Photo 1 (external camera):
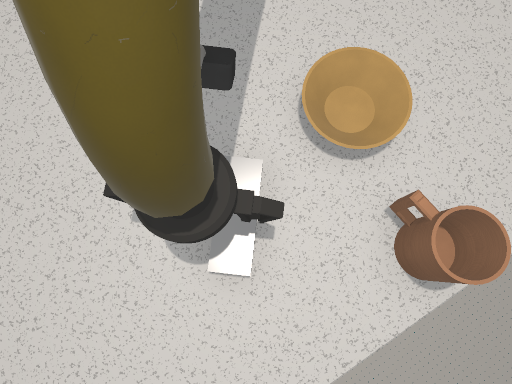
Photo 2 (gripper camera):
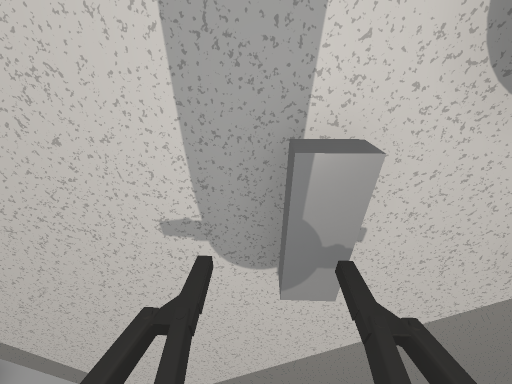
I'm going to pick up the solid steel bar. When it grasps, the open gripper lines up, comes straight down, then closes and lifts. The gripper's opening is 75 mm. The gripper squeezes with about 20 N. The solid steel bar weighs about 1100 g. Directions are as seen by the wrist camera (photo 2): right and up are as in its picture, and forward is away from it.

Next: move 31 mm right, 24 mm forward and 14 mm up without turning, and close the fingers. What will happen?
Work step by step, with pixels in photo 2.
Open fingertips: (261, 230) and (365, 234)
Their height above the table: 9 mm
Way in: clear.
The fingers overlap it by 16 mm from their tips.
Width at the pads: 44 mm
Once gripped, the pads press on it head-on.
Weight: about 1100 g
Center of mass: (315, 232), 4 mm horizontally from the middle of where it's gripped
The pads can hold that.
Answer: It's held firmly, and lifts cleanly.
